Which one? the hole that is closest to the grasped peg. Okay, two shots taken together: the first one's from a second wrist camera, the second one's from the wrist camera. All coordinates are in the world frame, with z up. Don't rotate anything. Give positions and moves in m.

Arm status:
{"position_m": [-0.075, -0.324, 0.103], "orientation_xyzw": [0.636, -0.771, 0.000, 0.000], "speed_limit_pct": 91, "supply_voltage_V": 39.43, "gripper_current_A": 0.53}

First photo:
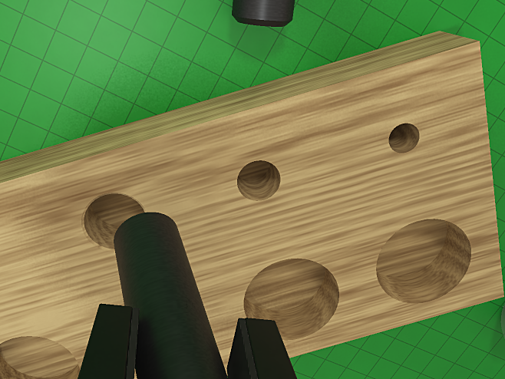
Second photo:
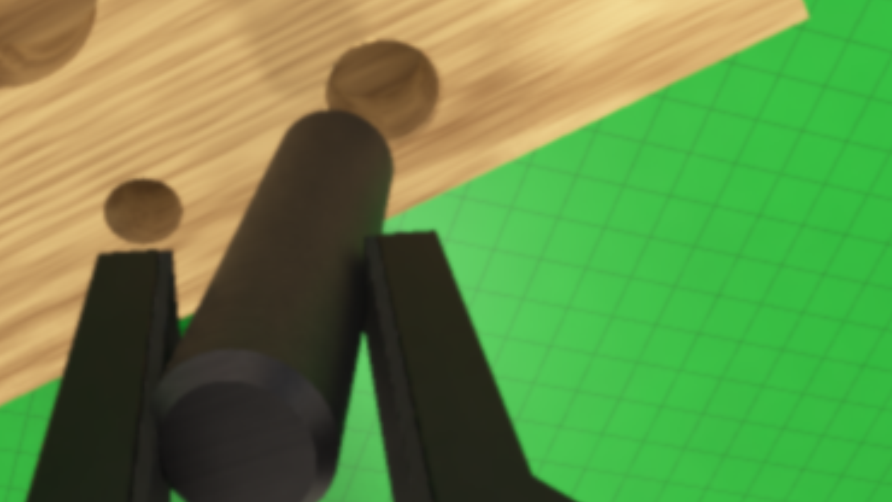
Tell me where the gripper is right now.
[-0.075, -0.324, 0.103]
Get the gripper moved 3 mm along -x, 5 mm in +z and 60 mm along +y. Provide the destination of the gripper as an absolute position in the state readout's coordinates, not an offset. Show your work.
Now at [-0.075, -0.324, 0.103]
Move by [-0.003, 0.060, 0.005]
x: -0.075 - 0.003 = -0.078
y: -0.324 + 0.060 = -0.264
z: 0.103 + 0.005 = 0.108
Answer: [-0.078, -0.264, 0.108]
